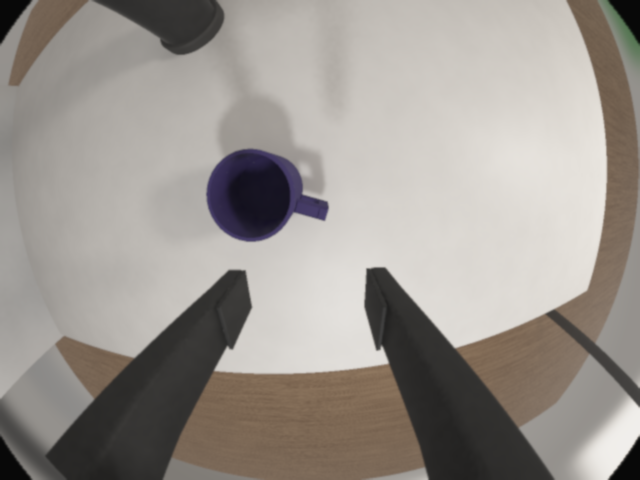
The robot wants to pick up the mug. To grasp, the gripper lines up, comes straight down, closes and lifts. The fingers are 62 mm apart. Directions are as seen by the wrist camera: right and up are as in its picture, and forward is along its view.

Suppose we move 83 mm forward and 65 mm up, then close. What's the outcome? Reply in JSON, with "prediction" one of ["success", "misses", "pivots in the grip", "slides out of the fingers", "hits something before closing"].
{"prediction": "success"}
